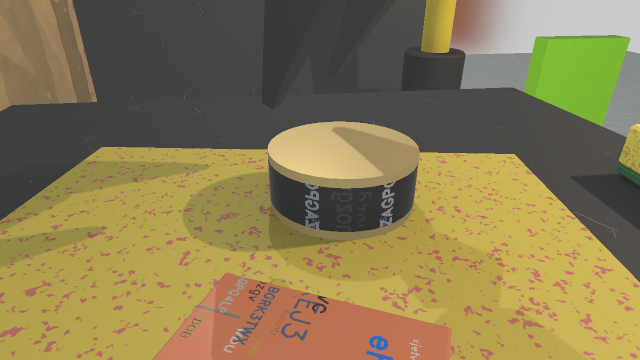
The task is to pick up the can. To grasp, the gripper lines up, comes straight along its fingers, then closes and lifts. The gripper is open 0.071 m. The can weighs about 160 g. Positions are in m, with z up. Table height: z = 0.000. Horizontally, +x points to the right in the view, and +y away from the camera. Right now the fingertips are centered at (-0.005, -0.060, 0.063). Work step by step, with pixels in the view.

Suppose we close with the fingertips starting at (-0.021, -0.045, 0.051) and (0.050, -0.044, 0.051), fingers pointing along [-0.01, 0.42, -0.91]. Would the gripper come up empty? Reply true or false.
Open fingertips: (281, 102) and (395, 101)
Their height above the table: 0.051 m
Way in: clear.
Between the pads: nothing. They close 0.016 m short of it.
Answer: true
